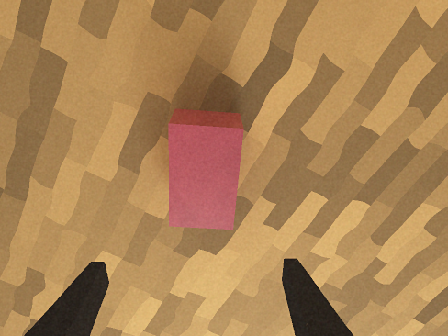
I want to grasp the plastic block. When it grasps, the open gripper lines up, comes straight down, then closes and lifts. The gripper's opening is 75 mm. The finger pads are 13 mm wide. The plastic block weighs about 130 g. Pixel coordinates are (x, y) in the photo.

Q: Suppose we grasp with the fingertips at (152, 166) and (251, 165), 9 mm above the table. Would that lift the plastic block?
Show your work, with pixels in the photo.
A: Way in: clear.
The fingers overlap it by 32 mm from their tips.
Width at the pads: 47 mm
Once gripped, the pads press on it about 5° from head-on.
Weight: about 130 g
Center of mass: (204, 169), 1 mm horizontally from the middle of where it's gripped
The pads can hold that.
Answer: Yes.
